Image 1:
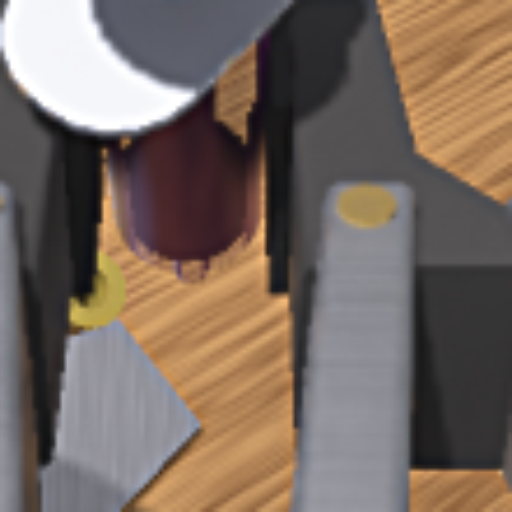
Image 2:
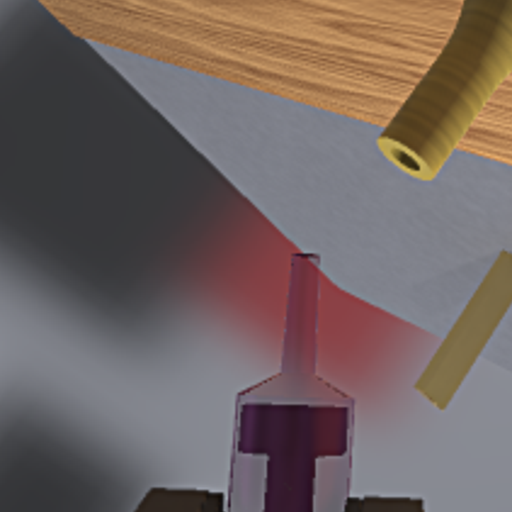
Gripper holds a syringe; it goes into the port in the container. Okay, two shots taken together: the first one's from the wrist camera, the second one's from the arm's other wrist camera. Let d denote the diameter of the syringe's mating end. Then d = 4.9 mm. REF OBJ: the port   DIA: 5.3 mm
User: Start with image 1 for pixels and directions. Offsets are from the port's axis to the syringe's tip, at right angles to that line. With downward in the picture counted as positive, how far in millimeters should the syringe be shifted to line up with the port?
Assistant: -1.9 mm
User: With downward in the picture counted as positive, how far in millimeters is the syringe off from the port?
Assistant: +1.9 mm
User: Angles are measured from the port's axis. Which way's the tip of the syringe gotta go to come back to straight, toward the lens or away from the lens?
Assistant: Toward
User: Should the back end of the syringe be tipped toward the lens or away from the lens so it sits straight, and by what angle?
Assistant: Away from the lens, 25°
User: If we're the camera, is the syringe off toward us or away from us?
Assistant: away from us
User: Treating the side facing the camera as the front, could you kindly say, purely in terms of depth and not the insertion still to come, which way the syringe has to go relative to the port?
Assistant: Toward the front
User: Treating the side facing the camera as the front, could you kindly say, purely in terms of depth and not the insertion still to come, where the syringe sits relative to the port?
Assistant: Behind it
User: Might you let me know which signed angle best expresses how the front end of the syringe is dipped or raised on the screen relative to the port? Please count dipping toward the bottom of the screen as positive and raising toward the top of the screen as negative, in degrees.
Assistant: +20°
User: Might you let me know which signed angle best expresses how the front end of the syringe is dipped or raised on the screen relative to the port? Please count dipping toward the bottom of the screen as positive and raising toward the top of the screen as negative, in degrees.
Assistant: +20°
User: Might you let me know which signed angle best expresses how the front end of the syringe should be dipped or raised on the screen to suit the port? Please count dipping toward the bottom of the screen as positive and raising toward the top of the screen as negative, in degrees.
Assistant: -20°
